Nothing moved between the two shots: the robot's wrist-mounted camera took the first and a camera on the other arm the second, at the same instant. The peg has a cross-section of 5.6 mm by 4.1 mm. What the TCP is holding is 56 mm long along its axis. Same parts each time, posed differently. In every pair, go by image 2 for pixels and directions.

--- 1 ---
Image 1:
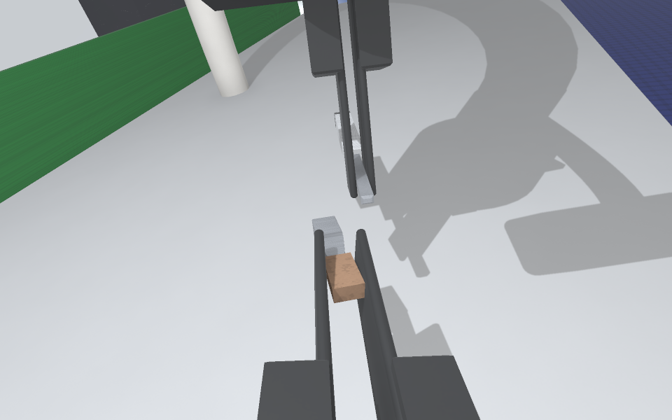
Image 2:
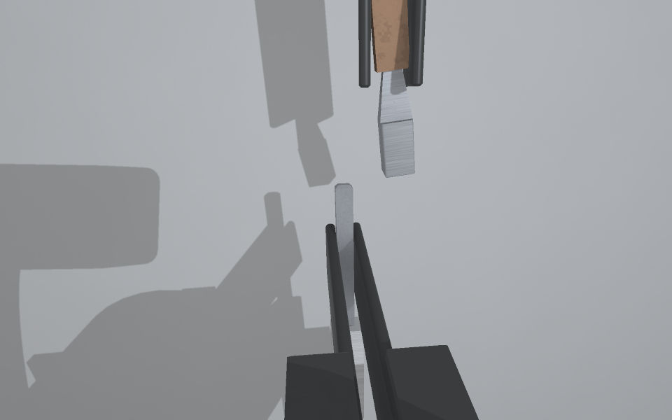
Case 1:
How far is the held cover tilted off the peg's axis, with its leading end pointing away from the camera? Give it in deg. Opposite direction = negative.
10
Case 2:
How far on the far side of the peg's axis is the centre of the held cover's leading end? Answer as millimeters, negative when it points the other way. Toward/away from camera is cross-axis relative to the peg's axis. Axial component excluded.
12.5
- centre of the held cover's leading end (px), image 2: [397, 171]
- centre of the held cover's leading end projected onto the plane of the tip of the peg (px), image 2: [397, 175]

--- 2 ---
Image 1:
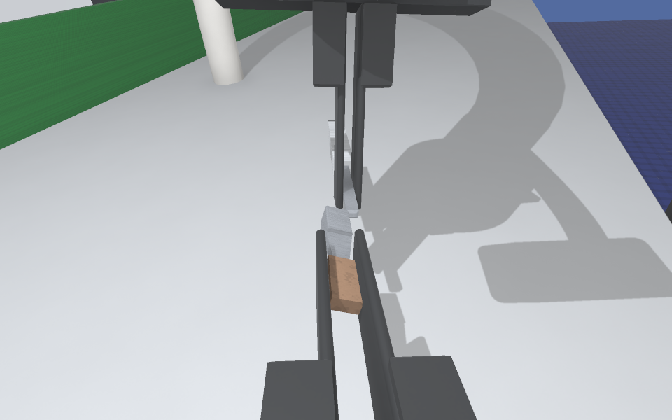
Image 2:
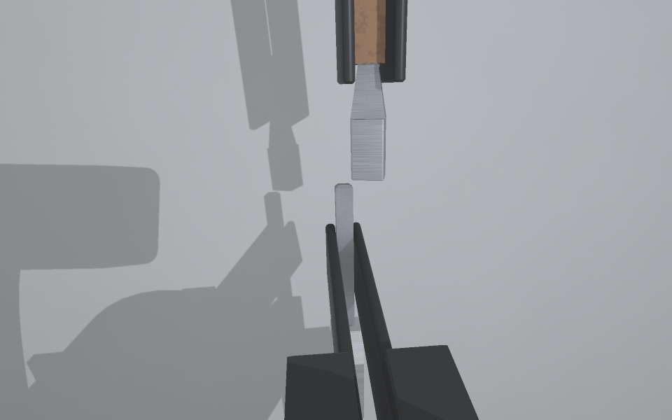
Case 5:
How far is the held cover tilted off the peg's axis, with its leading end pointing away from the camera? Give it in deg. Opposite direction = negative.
1
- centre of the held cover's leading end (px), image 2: [368, 177]
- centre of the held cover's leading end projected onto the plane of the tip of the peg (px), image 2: [368, 183]

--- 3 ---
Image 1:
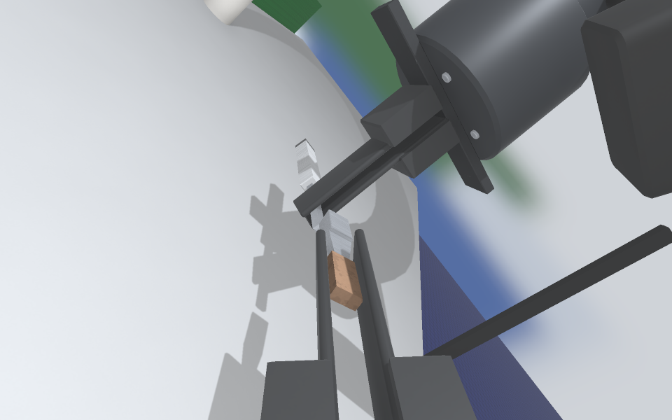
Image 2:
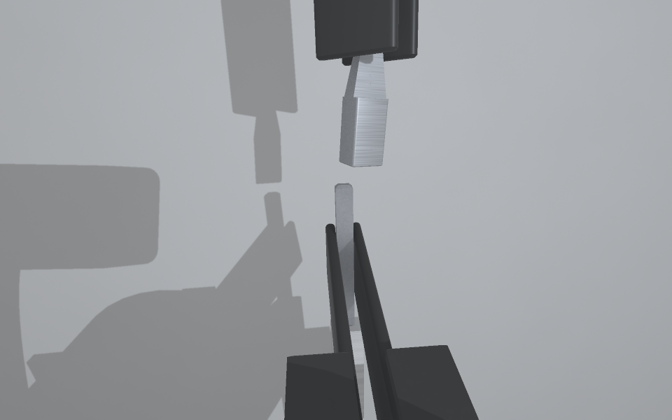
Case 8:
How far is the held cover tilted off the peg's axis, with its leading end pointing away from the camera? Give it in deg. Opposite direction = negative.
-1
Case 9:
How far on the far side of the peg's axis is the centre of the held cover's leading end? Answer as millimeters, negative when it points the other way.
-9.0
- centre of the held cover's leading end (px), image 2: [360, 163]
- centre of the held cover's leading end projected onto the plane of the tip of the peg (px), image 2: [360, 191]

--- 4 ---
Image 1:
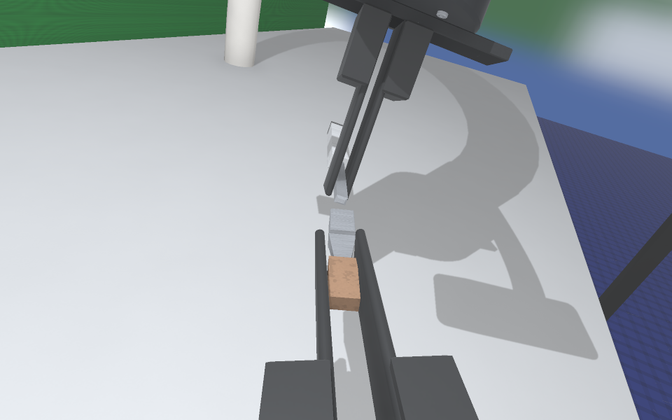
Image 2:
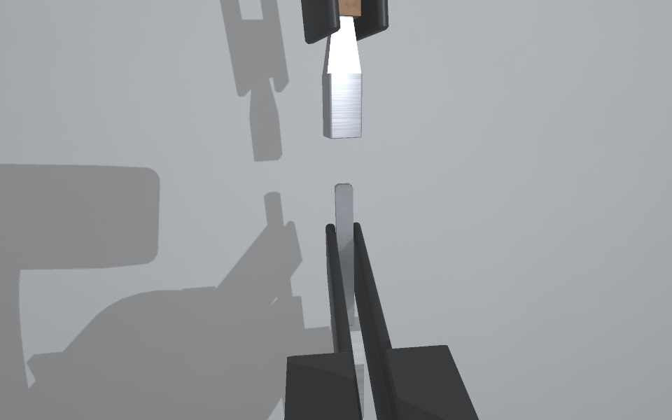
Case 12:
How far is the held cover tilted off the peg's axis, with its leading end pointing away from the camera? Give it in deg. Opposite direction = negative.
-1
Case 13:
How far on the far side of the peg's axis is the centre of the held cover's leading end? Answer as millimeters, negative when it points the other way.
1.2
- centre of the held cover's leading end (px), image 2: [342, 136]
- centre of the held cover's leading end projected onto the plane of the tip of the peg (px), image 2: [343, 183]

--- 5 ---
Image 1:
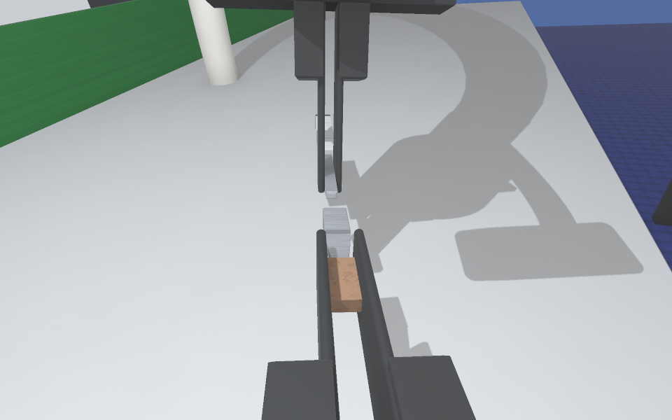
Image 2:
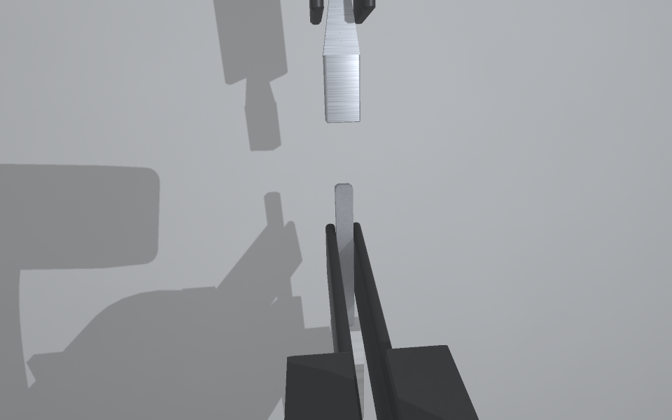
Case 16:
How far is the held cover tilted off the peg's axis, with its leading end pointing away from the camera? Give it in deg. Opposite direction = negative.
0
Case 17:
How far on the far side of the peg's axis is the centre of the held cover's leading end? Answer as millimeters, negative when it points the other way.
0.0
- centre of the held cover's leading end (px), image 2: [342, 121]
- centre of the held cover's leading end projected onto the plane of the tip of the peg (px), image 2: [343, 184]
